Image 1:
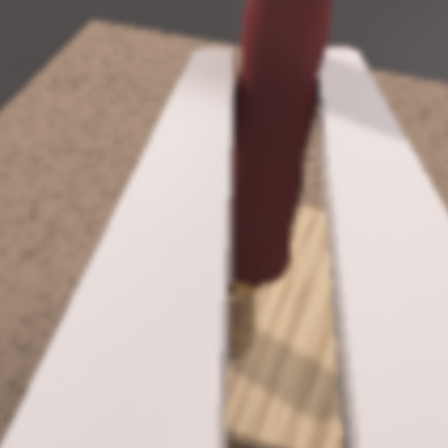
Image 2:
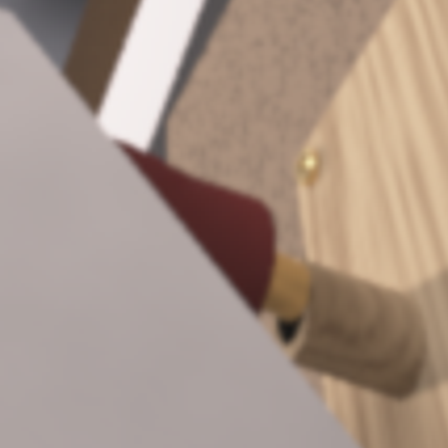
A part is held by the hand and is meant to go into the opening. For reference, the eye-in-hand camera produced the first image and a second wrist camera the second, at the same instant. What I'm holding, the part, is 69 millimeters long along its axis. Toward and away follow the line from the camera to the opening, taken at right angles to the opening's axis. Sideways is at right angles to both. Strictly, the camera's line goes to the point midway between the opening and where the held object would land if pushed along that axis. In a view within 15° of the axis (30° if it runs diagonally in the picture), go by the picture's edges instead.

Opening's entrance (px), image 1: (227,279)
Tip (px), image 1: (246,282)
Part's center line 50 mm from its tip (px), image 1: (287,20)
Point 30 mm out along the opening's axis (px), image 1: (224,118)
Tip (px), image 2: (295,291)
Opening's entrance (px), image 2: (290,308)
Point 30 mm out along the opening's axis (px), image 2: (3,210)
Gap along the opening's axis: 1.2 mm
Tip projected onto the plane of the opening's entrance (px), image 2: (307,295)
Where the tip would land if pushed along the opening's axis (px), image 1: (246,289)
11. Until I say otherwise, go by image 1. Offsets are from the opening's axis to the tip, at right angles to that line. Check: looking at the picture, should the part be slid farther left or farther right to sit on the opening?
Farther left
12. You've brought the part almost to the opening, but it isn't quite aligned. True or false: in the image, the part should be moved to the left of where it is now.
True
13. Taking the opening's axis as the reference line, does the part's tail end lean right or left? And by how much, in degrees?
Right, 7.6°
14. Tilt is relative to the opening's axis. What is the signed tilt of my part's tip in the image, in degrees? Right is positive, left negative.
-7.6°
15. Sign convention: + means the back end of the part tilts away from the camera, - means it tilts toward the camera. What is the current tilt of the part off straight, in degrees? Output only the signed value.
-5.2
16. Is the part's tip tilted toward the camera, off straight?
No.
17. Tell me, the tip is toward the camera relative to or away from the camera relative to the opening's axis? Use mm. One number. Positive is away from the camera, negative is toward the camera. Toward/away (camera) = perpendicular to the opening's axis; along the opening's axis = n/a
-2.2
